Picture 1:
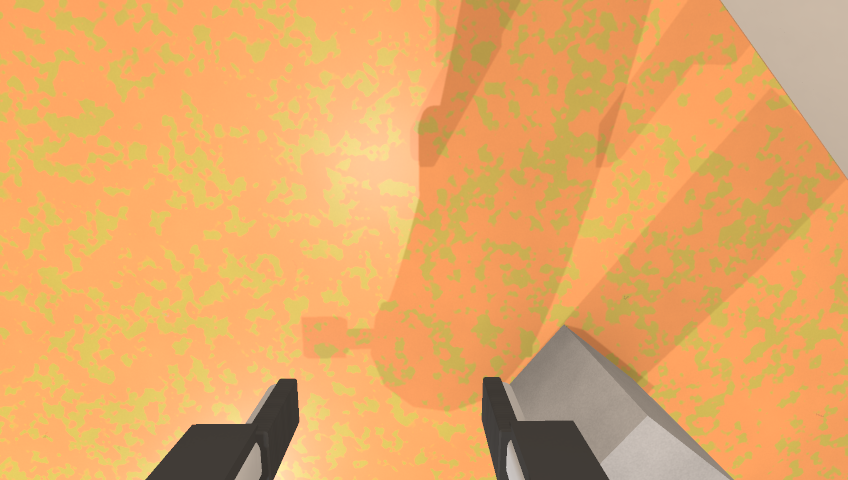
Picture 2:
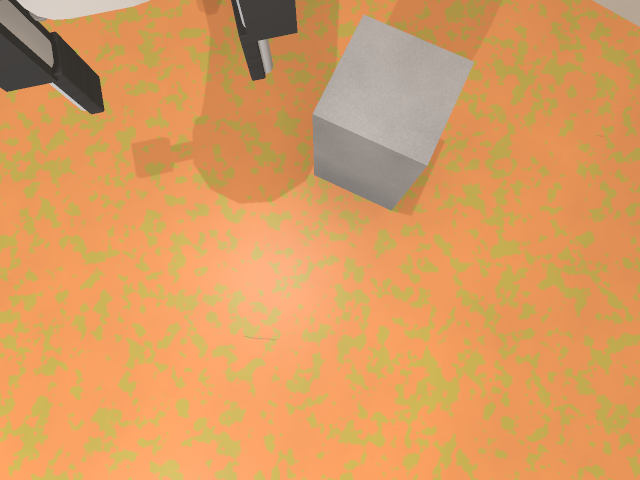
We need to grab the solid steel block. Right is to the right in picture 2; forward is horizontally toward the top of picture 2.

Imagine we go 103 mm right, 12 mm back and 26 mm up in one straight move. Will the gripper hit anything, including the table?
Yes
